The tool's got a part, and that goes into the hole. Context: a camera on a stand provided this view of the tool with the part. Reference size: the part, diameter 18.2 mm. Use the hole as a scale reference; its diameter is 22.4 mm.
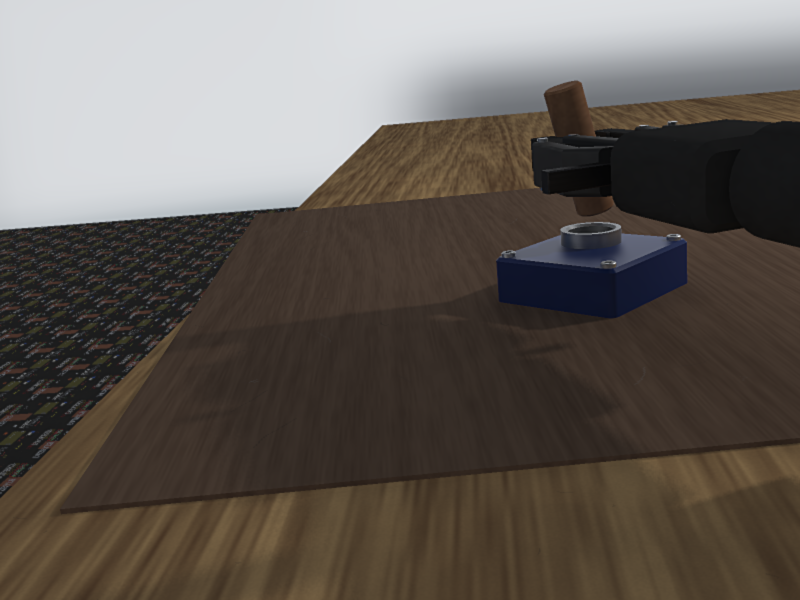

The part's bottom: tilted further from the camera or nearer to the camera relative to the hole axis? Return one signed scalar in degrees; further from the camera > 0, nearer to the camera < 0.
6
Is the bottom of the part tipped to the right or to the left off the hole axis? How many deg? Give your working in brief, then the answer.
Bottom at (595, 210)
50 mm back along its center line: (568, 112)
If it were straight, that would be at (591, 106)
The difference has a component of 23.2 px to the left
At about 2.16 px/mm, that's 23.2 / 2.16 = 10.7 mm
Its tail end leans asin(10.7 / 50) = 12° that way, so its bottom points to the right
Answer: 12 degrees right
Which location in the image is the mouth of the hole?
(590, 228)
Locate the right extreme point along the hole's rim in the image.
(613, 226)
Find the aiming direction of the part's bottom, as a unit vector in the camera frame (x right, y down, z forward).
[0.32, 0.90, 0.31]
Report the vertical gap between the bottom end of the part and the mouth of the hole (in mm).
9.7
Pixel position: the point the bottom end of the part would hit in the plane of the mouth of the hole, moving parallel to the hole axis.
(596, 229)
